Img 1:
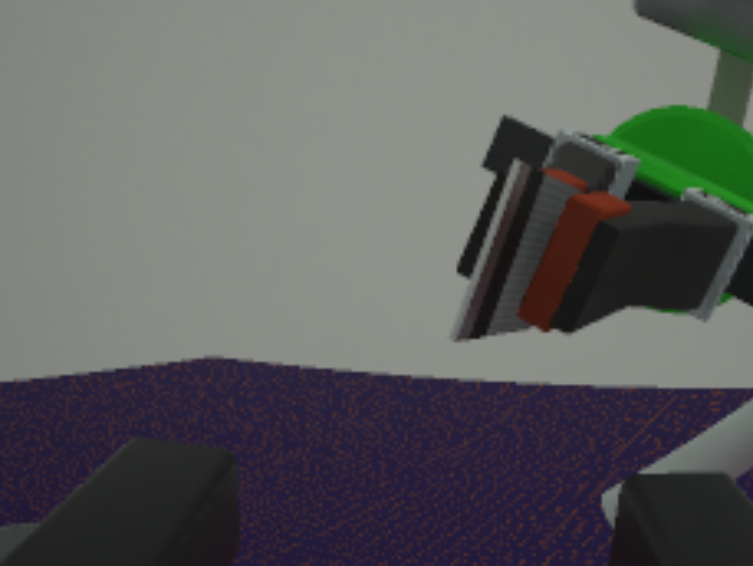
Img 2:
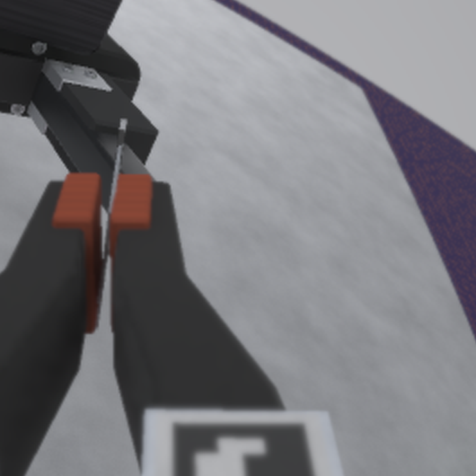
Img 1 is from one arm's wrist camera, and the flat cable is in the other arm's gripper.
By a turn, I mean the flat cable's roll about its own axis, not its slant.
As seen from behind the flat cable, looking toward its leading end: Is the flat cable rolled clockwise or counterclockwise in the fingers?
clockwise

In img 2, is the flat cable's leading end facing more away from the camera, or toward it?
away
